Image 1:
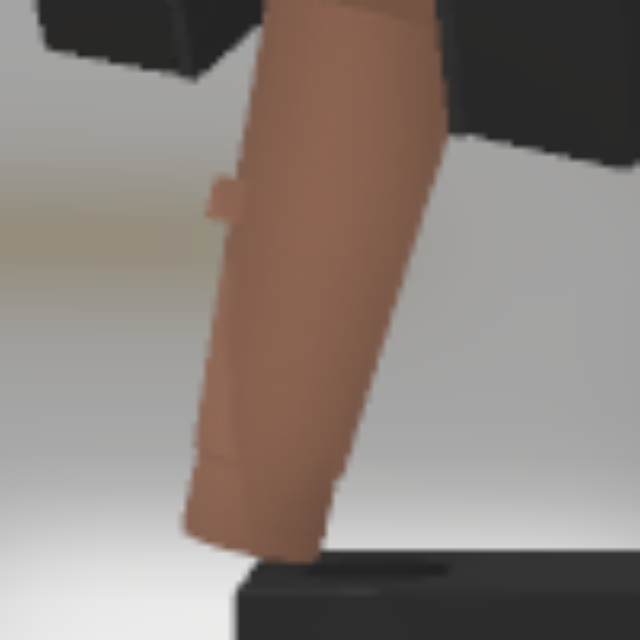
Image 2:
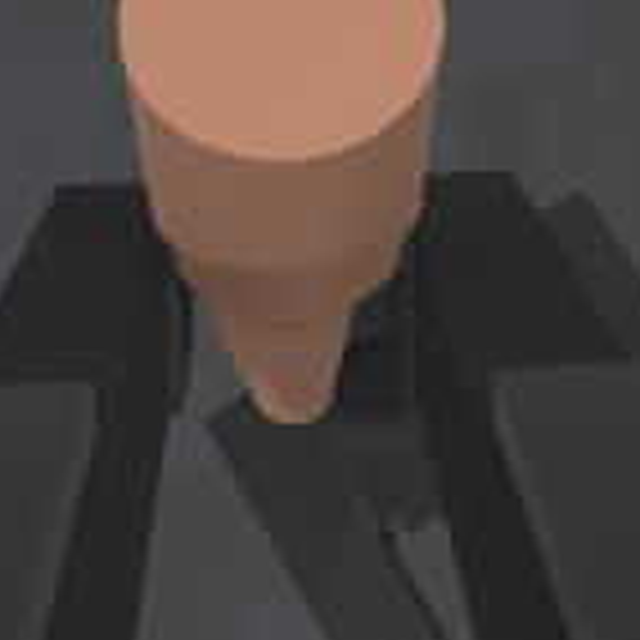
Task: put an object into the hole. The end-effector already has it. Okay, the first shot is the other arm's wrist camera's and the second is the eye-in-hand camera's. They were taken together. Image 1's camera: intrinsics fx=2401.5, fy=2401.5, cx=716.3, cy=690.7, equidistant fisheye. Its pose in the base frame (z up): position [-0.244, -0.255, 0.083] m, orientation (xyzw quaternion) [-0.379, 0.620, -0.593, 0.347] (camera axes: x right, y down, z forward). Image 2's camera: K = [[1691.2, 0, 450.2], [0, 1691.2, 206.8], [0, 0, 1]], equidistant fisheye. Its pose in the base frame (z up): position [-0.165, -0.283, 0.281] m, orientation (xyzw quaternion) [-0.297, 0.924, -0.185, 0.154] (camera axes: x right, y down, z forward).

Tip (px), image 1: (249, 545)
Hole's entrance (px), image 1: (377, 569)
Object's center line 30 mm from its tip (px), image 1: (342, 142)
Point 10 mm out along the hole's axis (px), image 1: (376, 429)
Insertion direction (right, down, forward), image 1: [-0.01, 0.98, 0.19]
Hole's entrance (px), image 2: (373, 378)
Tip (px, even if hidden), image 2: (292, 387)
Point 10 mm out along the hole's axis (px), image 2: (359, 359)
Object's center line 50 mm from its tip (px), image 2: (286, 224)
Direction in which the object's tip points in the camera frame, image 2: [-0.07, 0.43, 0.90]
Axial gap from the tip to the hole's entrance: 1.3 mm
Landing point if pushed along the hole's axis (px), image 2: (294, 389)
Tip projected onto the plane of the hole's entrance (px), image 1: (249, 562)
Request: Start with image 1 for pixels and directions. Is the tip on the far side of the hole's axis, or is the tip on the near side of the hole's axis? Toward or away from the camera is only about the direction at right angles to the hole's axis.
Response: Far side
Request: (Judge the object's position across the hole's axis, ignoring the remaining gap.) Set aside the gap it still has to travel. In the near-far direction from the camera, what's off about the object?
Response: It's too far from the camera.
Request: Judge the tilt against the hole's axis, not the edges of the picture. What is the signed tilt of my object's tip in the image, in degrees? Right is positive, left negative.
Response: -13.2°
